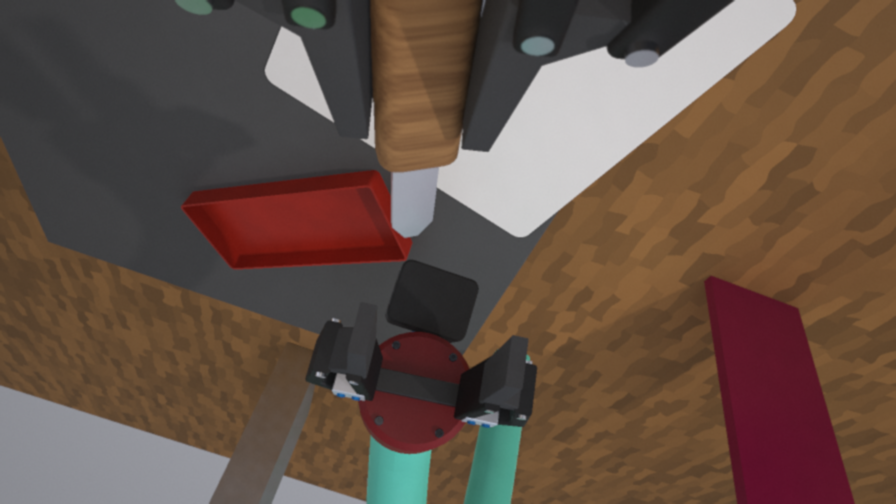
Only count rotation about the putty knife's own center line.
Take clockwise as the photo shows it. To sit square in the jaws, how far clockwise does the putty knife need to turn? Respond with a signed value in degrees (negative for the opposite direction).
17
